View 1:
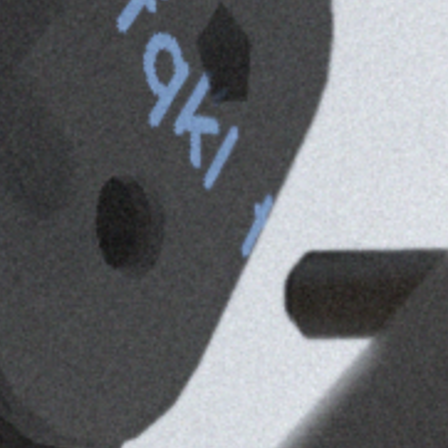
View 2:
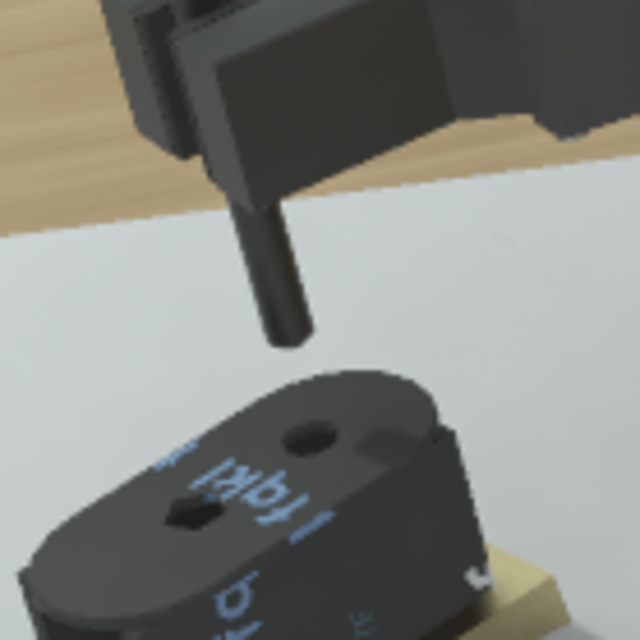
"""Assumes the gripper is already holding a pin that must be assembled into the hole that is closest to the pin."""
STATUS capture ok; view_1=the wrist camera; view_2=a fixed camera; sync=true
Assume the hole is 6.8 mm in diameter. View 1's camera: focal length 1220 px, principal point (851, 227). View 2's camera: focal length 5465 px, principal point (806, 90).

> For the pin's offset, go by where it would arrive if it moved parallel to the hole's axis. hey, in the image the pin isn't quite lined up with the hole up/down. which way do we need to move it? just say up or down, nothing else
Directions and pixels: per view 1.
up
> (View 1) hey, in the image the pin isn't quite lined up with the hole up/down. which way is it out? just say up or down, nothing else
down
